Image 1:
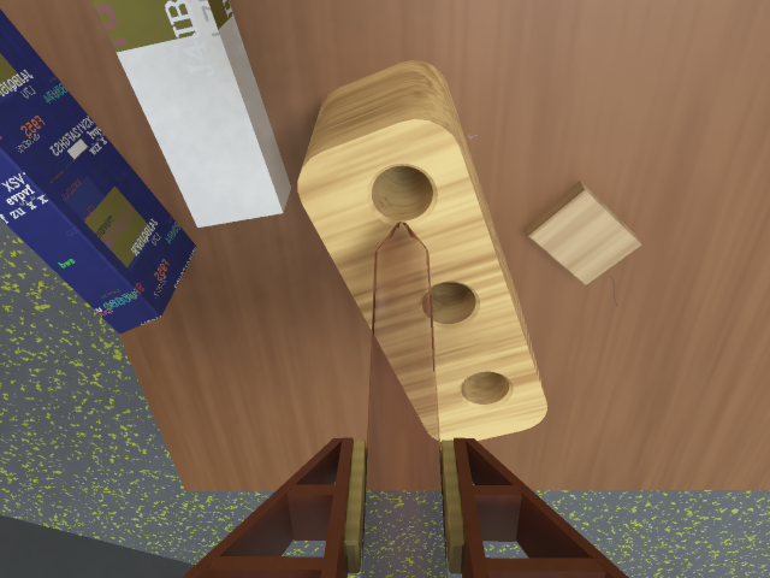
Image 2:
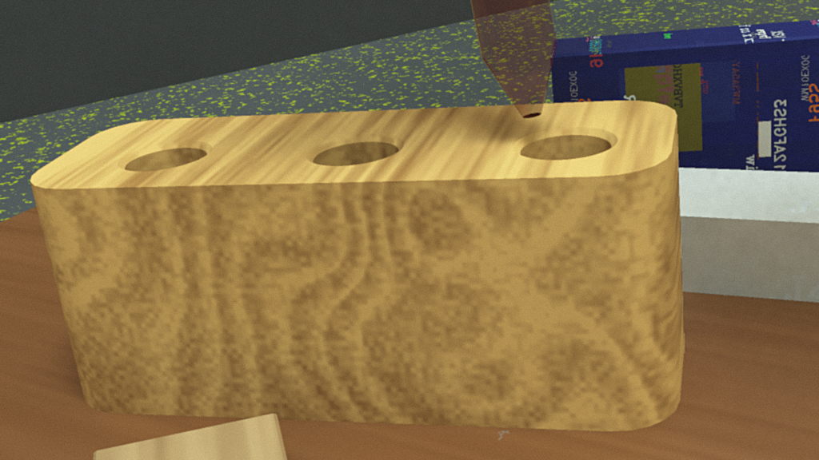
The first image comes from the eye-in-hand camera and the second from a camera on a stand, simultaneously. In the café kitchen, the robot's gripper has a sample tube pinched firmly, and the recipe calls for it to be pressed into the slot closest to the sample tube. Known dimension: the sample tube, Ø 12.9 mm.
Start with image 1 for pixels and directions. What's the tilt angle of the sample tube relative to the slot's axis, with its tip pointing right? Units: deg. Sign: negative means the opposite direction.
0
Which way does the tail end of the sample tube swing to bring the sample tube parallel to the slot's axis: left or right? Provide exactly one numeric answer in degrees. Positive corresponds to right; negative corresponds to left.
0
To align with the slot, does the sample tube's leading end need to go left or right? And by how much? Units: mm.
right, 0.1 mm
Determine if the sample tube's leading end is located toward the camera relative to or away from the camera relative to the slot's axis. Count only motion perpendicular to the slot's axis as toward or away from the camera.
away
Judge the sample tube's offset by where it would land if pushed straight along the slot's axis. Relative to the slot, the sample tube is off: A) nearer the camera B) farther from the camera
B
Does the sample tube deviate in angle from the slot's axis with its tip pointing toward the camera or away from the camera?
toward
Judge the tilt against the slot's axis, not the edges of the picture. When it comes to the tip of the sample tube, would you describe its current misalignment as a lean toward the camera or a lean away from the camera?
Toward
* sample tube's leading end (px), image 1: (401, 226)
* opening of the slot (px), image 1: (402, 196)
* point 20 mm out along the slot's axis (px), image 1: (402, 239)
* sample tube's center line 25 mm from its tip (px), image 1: (402, 298)
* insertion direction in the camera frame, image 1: [0.02, -0.61, 0.79]
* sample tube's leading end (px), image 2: (532, 115)
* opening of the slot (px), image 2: (565, 142)
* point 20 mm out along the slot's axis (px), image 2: (557, 27)
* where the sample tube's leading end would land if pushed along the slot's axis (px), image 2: (534, 139)
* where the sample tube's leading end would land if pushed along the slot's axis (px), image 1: (401, 217)
